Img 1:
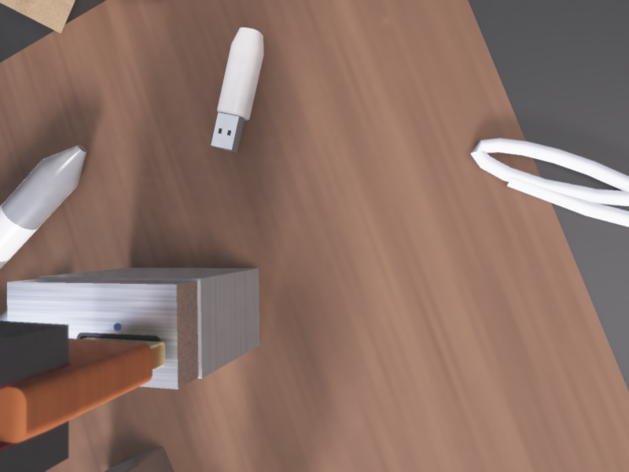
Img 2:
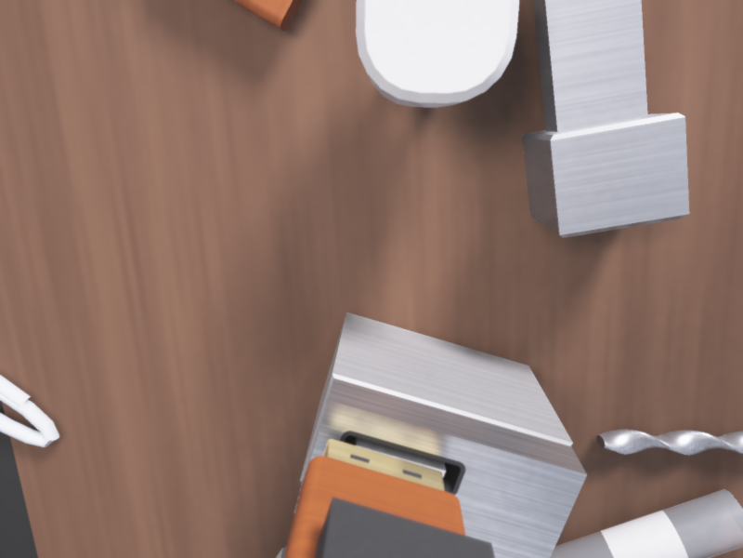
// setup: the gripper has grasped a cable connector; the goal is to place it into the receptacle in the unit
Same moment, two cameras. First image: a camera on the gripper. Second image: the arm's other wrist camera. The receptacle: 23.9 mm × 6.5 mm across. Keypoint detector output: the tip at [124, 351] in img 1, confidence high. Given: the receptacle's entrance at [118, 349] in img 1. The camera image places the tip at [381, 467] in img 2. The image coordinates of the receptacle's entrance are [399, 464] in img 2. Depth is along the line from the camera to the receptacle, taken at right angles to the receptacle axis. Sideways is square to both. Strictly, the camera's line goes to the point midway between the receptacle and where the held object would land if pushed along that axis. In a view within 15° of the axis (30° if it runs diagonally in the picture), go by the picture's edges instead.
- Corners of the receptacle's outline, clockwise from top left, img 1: [79, 335], [158, 339], [158, 364], [79, 359]
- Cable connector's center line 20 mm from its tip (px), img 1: [66, 371]
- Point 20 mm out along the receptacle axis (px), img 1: [60, 370]
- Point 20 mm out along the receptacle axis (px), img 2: [401, 531]
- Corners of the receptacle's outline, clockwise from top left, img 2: [346, 434], [462, 466], [451, 494], [337, 461]
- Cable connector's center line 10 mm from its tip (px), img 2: [380, 498]
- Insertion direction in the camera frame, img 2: [0.03, -0.25, 0.97]
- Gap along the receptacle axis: 2 mm
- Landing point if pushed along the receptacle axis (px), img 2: [381, 461]
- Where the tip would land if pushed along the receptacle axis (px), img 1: [130, 349]
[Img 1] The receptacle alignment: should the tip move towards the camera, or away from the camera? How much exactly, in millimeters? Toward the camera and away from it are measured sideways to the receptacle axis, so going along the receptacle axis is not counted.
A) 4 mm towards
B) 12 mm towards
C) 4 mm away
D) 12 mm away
C
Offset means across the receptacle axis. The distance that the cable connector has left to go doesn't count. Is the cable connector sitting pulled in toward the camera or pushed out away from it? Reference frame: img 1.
Pulled in toward the camera, 4 mm.
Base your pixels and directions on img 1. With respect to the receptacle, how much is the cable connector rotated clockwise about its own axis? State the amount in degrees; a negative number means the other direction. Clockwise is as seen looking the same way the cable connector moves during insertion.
+0.7
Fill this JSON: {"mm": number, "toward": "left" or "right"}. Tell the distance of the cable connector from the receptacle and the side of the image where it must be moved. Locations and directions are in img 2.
{"mm": 4, "toward": "right"}
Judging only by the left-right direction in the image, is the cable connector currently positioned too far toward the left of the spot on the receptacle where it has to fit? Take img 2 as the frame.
Yes
